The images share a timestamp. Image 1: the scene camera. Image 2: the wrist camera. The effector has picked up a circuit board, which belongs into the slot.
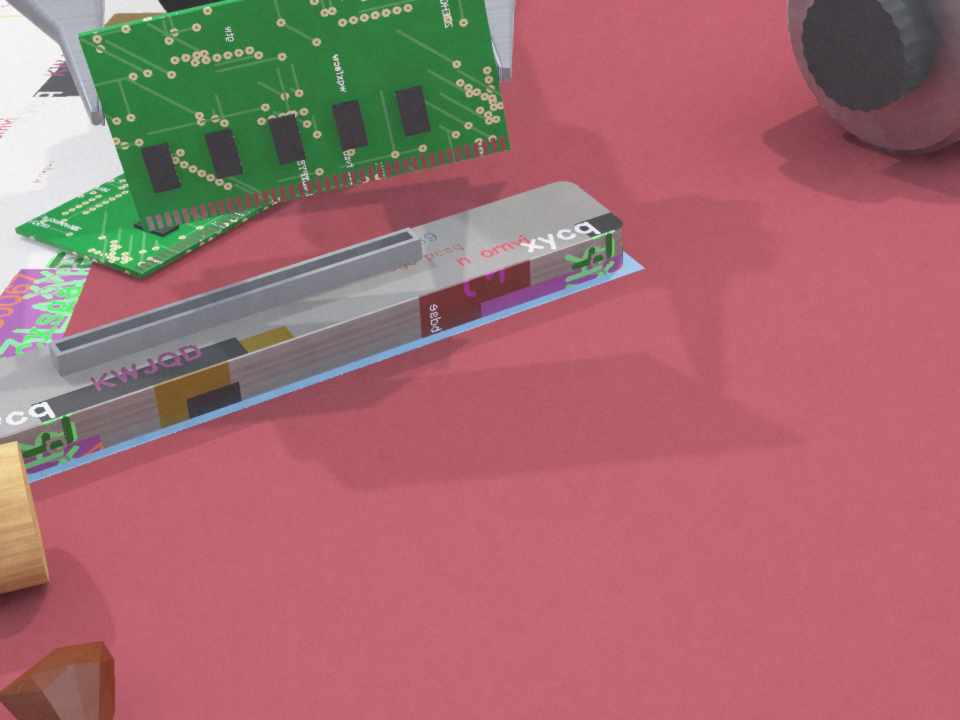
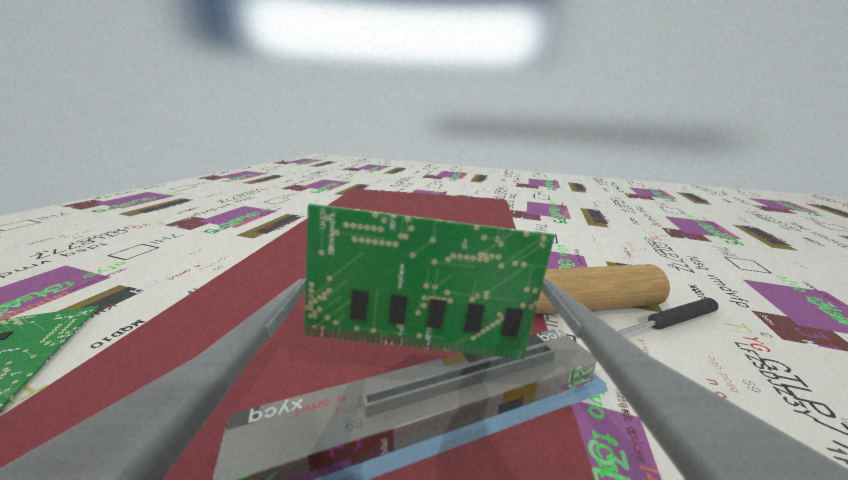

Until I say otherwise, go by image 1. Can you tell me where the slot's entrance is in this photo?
(241,288)

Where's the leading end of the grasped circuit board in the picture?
(327,189)

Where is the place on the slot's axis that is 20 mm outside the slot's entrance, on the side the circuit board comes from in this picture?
(230,211)

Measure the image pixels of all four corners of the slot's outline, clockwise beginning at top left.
(55,343), (406,231), (413,238), (61,351)

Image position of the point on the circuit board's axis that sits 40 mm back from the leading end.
(287,32)

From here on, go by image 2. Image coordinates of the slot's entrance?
(467,370)

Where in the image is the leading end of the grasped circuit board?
(415,346)

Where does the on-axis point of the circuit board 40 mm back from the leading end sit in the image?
(429,247)

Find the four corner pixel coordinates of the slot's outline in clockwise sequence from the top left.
(366,395), (545,345), (551,349), (368,403)

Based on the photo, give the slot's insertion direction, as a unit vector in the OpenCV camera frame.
[0.00, 0.95, 0.32]

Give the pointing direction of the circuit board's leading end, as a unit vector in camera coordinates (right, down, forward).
[-0.13, 0.95, 0.27]

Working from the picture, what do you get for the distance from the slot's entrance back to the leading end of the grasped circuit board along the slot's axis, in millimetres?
18.3 mm

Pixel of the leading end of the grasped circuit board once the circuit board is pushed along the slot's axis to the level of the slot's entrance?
(415,384)

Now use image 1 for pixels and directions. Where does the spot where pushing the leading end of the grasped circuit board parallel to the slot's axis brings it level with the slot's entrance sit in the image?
(334,259)

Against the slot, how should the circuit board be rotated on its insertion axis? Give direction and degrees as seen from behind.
Anticlockwise 21°

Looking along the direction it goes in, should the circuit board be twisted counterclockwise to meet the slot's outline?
Yes.

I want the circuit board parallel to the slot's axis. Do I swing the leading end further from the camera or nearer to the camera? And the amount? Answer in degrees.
Nearer, 3°

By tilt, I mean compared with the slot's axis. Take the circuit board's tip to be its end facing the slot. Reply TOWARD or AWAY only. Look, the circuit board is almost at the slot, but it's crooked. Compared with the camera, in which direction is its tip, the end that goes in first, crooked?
AWAY

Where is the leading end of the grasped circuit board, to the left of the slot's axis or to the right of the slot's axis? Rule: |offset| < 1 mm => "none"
Right

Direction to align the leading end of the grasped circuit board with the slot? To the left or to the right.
Left

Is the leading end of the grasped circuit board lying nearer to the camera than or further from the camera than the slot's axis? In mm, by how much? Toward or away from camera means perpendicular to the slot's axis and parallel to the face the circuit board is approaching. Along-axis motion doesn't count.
Further, 8.0 mm

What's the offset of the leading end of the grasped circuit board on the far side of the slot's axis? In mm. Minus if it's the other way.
8.0

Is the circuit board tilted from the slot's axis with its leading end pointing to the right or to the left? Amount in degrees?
Right, 7°

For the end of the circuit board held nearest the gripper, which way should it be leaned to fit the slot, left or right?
right

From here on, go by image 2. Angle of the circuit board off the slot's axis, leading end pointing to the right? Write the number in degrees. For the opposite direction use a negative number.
-7

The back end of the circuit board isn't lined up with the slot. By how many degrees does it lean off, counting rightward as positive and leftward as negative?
+7°
